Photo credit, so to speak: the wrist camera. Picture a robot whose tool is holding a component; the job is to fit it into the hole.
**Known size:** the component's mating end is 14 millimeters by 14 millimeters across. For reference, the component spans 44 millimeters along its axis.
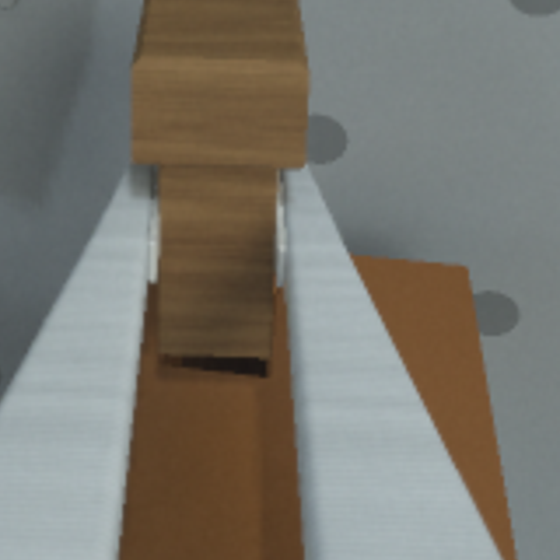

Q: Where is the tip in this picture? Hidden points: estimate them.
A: (215, 317)
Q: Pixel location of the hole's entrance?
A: (219, 324)
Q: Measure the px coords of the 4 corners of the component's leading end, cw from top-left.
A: (173, 281), (259, 284), (262, 357), (167, 353)
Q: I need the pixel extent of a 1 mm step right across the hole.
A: 6.9
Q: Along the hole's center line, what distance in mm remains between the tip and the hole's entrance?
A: 10.5 mm
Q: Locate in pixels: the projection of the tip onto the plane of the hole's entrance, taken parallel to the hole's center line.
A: (216, 378)
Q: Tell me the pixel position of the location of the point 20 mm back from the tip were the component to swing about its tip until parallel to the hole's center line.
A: (213, 192)
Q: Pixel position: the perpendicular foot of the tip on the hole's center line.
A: (219, 266)
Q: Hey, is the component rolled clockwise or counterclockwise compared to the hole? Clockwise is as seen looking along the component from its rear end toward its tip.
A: counterclockwise
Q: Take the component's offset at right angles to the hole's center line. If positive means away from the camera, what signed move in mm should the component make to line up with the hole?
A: +8.9 mm
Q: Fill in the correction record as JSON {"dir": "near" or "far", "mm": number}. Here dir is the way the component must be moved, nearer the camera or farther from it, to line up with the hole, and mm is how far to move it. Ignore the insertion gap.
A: {"dir": "far", "mm": 8.9}
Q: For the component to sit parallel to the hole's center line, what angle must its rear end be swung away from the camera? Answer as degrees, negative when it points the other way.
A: -1
